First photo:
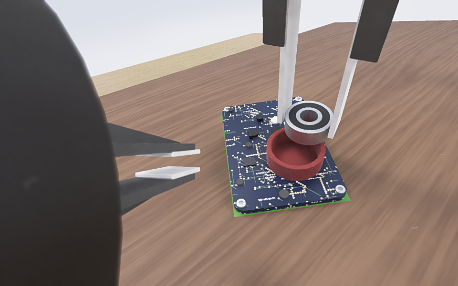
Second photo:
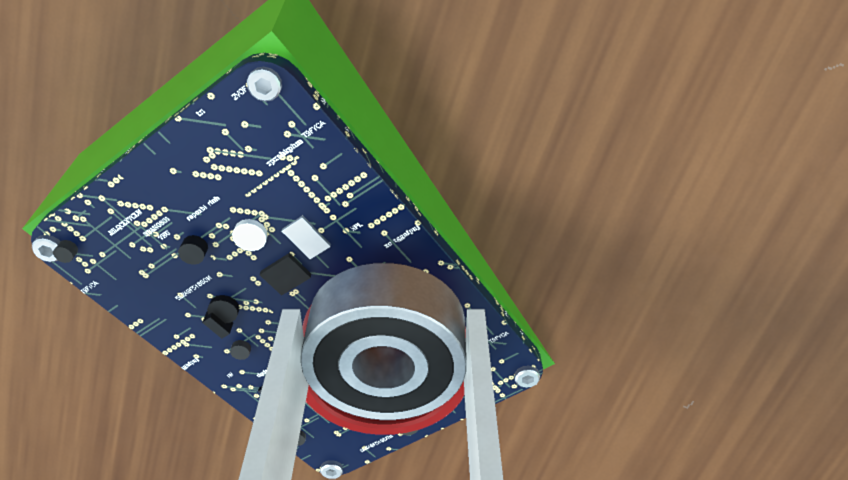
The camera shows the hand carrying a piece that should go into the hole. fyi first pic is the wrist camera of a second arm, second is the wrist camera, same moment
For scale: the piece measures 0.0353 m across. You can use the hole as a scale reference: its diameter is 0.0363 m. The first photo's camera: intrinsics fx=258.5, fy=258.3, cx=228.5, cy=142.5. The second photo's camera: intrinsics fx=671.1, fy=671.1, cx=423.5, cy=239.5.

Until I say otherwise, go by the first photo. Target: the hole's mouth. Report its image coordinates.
(295, 146)
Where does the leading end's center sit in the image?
(307, 128)
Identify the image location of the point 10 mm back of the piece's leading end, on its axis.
(308, 119)
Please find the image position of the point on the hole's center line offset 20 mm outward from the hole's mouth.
(298, 127)
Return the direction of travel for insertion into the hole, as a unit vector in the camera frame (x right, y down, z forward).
[0.10, 0.67, 0.73]
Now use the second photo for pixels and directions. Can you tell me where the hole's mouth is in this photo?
(381, 378)
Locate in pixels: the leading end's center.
(387, 322)
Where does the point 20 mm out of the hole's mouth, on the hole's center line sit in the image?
(377, 445)
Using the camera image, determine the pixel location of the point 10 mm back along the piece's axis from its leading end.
(384, 355)
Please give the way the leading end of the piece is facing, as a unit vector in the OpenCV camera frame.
[0.01, -0.61, 0.79]
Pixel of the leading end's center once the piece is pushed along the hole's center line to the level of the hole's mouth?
(387, 317)
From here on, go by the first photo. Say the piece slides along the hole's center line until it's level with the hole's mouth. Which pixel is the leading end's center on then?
(307, 129)
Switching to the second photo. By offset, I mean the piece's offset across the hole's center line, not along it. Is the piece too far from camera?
No
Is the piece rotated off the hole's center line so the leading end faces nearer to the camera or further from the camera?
Nearer
